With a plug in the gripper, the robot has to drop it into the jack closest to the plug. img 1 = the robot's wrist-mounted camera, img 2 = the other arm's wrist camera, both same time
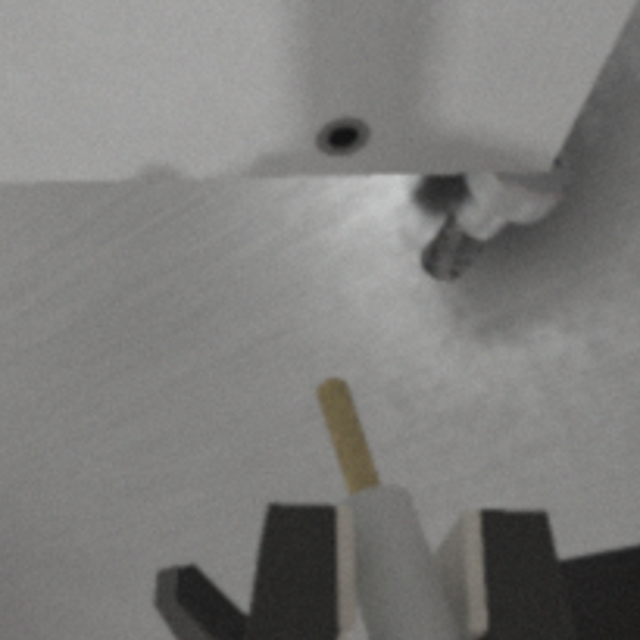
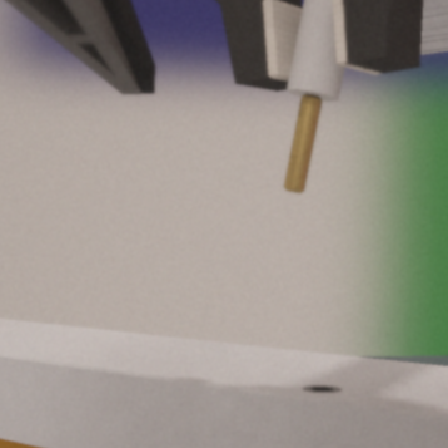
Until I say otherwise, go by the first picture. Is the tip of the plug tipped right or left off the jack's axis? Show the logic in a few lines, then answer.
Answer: Tip at (330, 384)
30 mm back along its center line: (400, 597)
If it were straight, that would be at (356, 610)
The difference has a component of 45.1 px right
At about 8.85 px/mm, that's 45.1 / 8.85 = 5.1 mm
Its back end leans asin(5.1 / 30) = 10° that way, so its tip points left
Answer: Left
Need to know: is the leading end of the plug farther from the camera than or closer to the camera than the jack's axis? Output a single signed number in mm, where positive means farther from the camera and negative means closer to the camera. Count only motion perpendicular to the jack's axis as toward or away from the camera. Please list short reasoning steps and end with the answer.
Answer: The first picture: tip at (330, 384), jack at (343, 137)
The second picture: tip at (293, 192), jack at (321, 389)
Let g be the gap along the axis, d the offset away from the first picture's camera, and s the offset to the right in the first picture
s ≈ -5.7 mm
In the first picture it looks 28.9 mm out along the axis: 0.76 g + 0.65 d + 0.02 s = 28.9
In the second picture it looks 35.9 mm out along the axis: 0.98 g - 0.18 d - 0.05 s = 35.9
Solving: g = 36.7 mm, d = 1.8 mm
Answer: 1.8
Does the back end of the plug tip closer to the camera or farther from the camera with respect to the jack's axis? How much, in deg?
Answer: 3° closer
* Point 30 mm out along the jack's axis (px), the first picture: (368, 324)
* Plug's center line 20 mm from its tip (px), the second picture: (314, 84)
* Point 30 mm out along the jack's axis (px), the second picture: (325, 228)
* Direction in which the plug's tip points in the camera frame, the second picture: [-0.20, 0.98, 0.06]
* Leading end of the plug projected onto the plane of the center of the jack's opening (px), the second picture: (289, 388)
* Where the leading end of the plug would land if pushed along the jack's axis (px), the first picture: (303, 154)
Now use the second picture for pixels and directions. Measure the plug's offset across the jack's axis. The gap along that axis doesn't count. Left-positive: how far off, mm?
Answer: 6.0 mm
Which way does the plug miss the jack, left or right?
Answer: left
